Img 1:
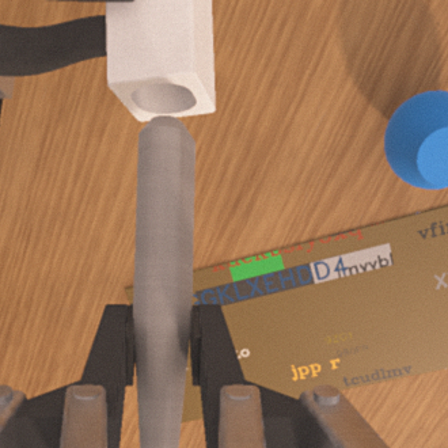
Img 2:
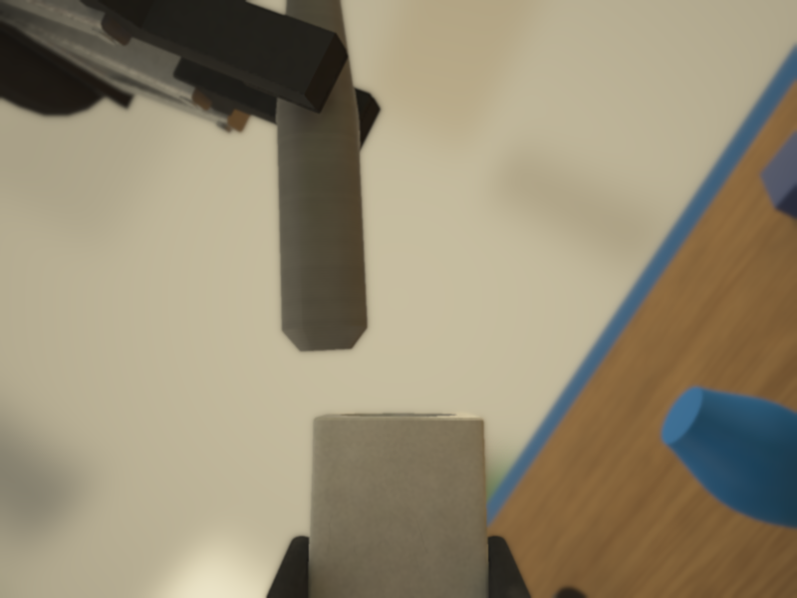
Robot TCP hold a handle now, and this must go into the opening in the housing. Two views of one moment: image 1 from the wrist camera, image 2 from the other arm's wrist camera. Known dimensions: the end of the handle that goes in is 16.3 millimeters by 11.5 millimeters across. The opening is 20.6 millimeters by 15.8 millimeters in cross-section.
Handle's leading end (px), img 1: [167, 123]
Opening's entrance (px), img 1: [164, 99]
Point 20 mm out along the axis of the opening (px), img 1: [166, 175]
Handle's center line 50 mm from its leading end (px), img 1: [162, 332]
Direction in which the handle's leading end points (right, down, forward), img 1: [0.03, -0.99, 0.12]
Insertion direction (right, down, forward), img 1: [-0.03, -1.00, 0.08]
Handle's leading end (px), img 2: [326, 350]
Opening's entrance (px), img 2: [398, 414]
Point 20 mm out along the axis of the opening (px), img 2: [398, 302]
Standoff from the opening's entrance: 11.5 mm
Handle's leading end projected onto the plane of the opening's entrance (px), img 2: [324, 413]
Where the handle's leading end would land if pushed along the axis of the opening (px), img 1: [166, 76]
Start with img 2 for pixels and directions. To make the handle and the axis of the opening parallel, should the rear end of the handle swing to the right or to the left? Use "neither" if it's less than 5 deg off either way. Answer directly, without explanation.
neither
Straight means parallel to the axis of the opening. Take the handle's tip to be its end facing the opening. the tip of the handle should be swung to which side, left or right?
left
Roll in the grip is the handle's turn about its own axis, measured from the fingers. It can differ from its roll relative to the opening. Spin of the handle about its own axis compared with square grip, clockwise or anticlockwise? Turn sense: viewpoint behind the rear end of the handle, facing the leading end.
Anticlockwise
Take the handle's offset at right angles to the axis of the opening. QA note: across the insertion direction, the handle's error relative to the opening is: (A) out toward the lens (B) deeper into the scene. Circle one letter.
B
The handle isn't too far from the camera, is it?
Yes, it is.
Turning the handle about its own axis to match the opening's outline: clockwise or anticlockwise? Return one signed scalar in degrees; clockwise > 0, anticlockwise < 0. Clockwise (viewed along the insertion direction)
10
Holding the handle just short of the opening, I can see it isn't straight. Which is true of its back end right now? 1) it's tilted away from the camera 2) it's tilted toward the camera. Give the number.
2
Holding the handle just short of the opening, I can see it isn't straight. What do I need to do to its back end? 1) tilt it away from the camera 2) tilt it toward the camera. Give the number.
1
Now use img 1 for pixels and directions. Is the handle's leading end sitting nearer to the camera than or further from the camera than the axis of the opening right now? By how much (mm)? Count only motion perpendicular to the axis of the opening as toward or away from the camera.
Nearer, 14.2 mm
